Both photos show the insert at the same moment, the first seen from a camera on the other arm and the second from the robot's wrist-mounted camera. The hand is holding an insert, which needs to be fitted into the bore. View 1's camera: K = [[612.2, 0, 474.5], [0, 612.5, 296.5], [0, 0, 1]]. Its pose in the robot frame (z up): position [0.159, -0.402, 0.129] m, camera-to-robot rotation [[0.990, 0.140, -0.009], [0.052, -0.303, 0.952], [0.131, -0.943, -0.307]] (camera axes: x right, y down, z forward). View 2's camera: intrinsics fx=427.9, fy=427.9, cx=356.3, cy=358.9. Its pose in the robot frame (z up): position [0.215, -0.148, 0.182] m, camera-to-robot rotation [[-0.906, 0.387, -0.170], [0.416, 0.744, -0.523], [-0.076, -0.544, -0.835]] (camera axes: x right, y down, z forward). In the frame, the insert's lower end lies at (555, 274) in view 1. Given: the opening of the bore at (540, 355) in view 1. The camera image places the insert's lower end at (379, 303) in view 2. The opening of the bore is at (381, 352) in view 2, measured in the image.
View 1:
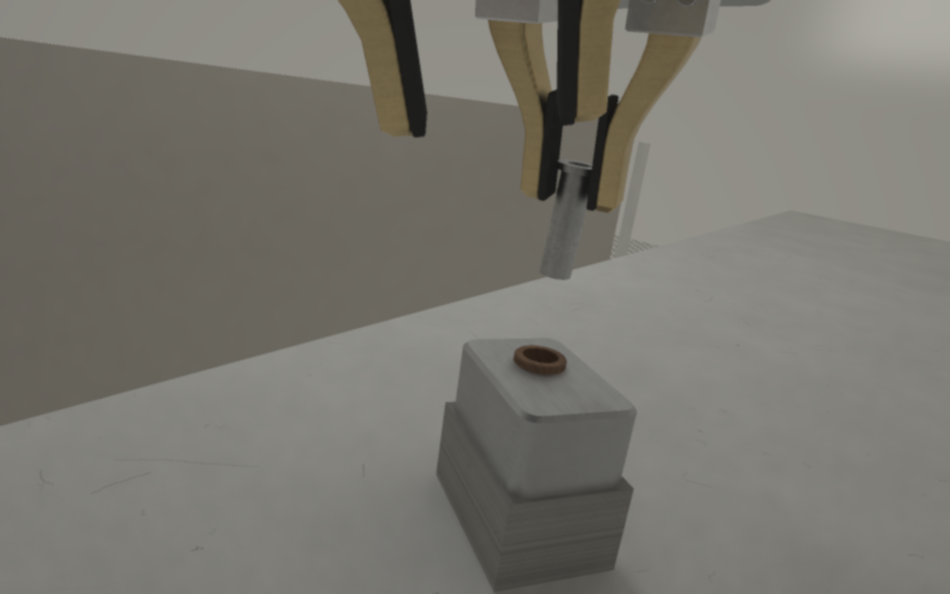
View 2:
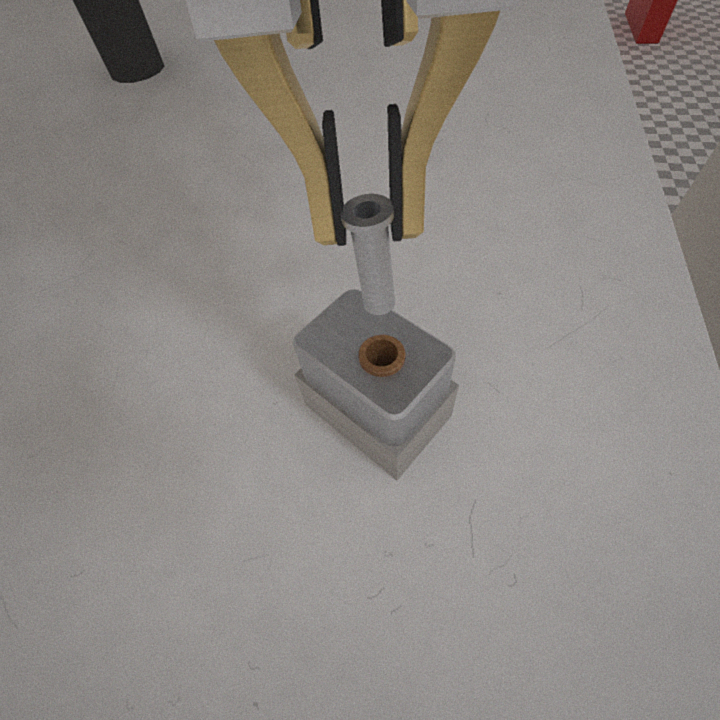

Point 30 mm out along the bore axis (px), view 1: (557, 263)
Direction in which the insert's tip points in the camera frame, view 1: [-0.16, 0.92, 0.37]
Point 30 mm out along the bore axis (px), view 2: (378, 296)
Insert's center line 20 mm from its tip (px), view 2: (372, 251)
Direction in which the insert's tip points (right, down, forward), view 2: [0.13, 0.57, 0.81]
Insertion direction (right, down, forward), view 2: [0.08, 0.54, 0.84]
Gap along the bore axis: 26.6 mm
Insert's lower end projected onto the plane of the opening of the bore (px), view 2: (381, 352)
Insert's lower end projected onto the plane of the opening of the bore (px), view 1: (540, 355)
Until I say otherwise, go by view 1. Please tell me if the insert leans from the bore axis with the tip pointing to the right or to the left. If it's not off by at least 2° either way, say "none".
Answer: Left
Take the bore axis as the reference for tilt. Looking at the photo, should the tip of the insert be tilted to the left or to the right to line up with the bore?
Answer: To the right.
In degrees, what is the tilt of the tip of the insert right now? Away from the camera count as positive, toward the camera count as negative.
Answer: +3°
